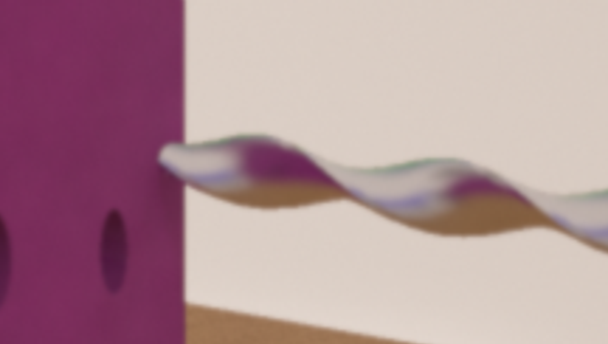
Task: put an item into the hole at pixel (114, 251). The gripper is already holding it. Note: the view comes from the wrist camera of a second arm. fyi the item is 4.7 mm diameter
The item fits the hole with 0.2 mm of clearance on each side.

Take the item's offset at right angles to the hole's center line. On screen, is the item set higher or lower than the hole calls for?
higher
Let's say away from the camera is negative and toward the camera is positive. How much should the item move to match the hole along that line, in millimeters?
+10.6 mm
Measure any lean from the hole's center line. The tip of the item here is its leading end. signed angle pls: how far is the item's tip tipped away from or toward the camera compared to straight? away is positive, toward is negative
+3°
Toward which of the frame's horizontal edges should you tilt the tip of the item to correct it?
Toward the bottom edge
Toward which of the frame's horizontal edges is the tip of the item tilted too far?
Toward the top edge
